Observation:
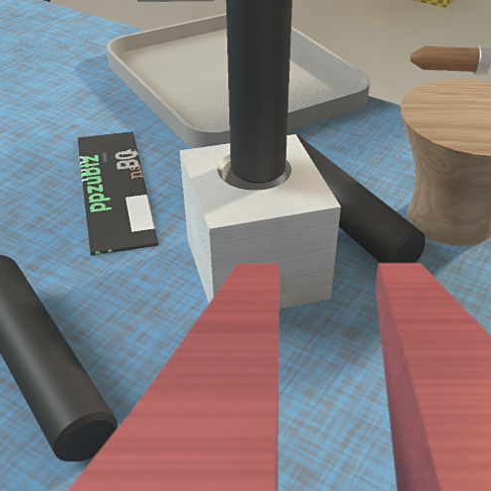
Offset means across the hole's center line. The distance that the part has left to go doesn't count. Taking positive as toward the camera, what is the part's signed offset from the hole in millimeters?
+1 mm
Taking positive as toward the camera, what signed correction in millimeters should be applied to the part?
-1 mm
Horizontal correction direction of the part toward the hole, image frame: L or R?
L
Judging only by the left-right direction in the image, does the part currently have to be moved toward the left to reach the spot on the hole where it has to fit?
Yes
